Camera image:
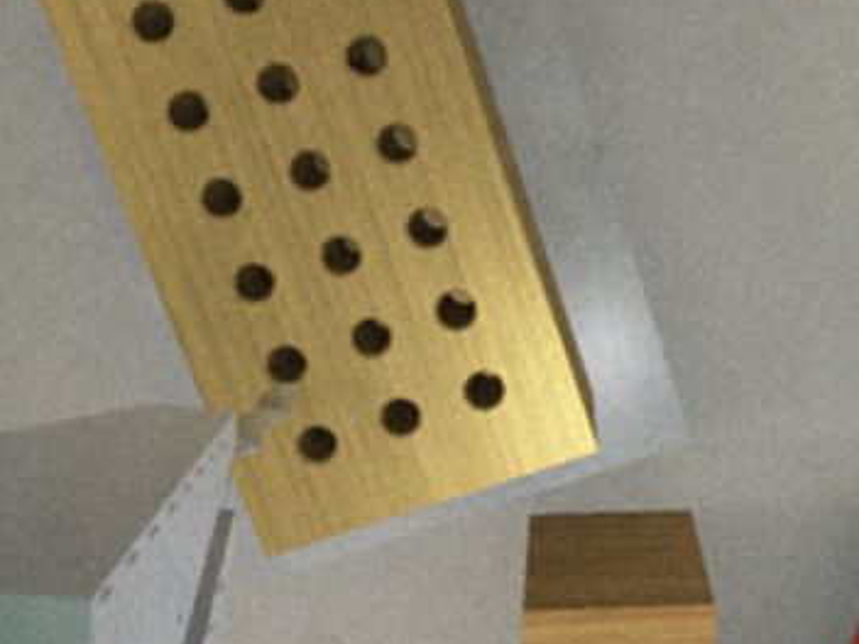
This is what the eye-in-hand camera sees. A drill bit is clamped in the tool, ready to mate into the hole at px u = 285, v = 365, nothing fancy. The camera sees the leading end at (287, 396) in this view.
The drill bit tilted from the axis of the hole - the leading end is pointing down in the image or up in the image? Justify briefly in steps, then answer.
Leading end at (287, 396)
20 mm back along its center line: (242, 440)
If it were straight, that would be at (241, 456)
The difference has a component of 15.6 px up in the image
At about 7.58 px/mm, that's 15.6 / 7.58 = 2.1 mm
Its rear end leans asin(2.1 / 20) = 6° that way, so its leading end points down in the image
=> Down
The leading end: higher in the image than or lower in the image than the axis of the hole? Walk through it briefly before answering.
Leading end at (287, 396), hole at (285, 365)
Gap along the axis ≈ 0.4 mm
Pushed straight in, it lands at (288, 395)
Its miss has a component of 29.8 px down in the image
Scale that way ≈ 6.57 px/mm
Offset = 29.8 / 6.57 = 4.5 mm
=> Lower
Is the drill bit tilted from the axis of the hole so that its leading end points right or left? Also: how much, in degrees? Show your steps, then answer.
Leading end at (287, 396)
20 mm back along its center line: (242, 440)
If it were straight, that would be at (241, 456)
The difference has a component of 1.5 px right
At about 8.23 px/mm, that's 1.5 / 8.23 = 0.2 mm
Its rear end leans asin(0.2 / 20) = 1° that way, so its leading end points left
=> Left, 1°
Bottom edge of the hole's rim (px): (286, 383)
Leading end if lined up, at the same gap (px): (284, 366)
